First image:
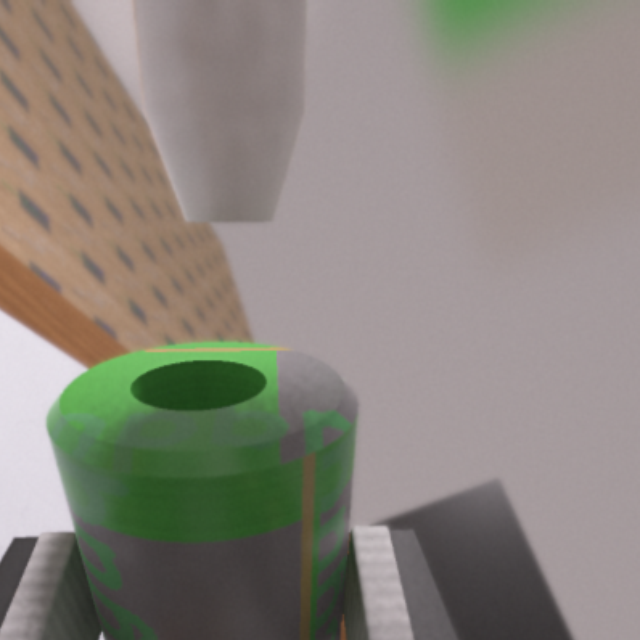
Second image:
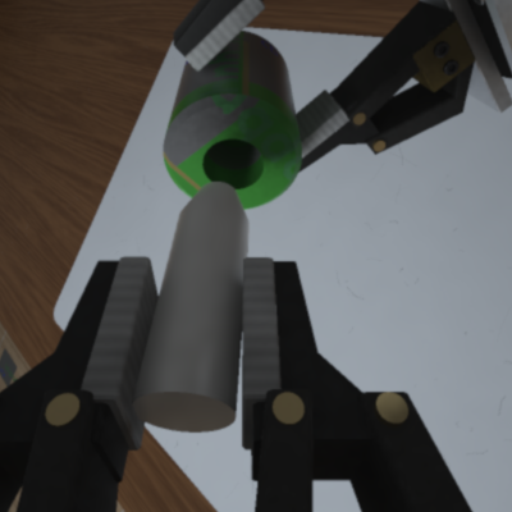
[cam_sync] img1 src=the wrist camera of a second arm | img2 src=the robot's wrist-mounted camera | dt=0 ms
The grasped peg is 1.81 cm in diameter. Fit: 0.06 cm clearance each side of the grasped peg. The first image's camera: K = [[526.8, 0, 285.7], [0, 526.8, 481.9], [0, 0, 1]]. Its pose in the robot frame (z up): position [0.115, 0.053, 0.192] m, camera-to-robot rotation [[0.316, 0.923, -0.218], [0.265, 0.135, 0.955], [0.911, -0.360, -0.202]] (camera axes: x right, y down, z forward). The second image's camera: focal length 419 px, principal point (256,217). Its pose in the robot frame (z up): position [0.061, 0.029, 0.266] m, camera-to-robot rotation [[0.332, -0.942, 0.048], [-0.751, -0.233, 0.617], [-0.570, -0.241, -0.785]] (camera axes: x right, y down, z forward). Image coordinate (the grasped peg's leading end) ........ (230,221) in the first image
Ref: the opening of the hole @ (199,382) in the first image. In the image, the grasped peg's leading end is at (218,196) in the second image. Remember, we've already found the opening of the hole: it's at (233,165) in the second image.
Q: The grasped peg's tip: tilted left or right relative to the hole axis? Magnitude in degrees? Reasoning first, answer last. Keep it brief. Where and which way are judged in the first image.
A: Tip at (230,221)
10 mm back along its center line: (225,122)
If it were straight, that would be at (224,122)
The difference has a component of 1.2 px right
At about 8.9 px/mm, that's 1.2 / 8.9 = 0.1 mm
Its rear end leans asin(0.1 / 10) = 1° that way, so its tip points left
So: Left, 1°

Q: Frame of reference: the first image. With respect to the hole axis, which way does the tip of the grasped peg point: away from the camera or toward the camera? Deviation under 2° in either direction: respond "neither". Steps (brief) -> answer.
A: If it were straight, the grasped peg would be seen about 84° from end-on
It's seen about 88° from end-on
Its rear end leans 88 - 84 = 4° away from the camera, so its tip points toward the camera
So: Toward

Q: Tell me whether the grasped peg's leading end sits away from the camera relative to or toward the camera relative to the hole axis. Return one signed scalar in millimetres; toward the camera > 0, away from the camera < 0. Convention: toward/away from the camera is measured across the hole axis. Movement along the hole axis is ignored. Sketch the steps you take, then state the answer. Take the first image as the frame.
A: The first image: tip at (230,221), hole at (199,382)
The second image: tip at (218,196), hole at (233,165)
Let g be the gap along the axis, d the offset away from the first image's camera, and s the offset to the right in the first image
s ≈ 5.6 mm
In the first image it looks 19.1 mm out along the axis: 0.93 g + 0.36 d - 0.01 s = 19.1
In the second image it looks -3.7 mm across the axis (right is positive): -0.65 d - 0.76 s = -3.7
Solving: g = 20.9 mm, d = -0.9 mm
So: 0.9

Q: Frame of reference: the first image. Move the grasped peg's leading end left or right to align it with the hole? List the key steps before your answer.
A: Tip at (230,221), hole at (199,382)
Gap along the axis ≈ 20.9 mm
Pushed straight in, it lands at (238,382)
Its miss has a component of 38.9 px right
Scale that way ≈ 7.0 px/mm
Offset = 38.9 / 7.0 = 5.6 mm
So: Left

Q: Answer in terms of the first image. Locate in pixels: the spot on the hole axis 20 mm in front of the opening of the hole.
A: (185,229)

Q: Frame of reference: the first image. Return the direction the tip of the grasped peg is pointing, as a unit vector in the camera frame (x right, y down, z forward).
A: [0.00, 0.88, 0.48]

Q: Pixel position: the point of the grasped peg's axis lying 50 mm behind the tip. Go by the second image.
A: (189,376)

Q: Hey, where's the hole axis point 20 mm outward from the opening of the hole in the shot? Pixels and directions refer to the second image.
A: (231,207)

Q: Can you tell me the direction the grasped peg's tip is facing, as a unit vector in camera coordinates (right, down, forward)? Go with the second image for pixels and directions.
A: [0.04, -0.70, 0.71]

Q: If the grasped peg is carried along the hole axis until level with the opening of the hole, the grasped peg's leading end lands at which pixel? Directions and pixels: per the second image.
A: (221,153)
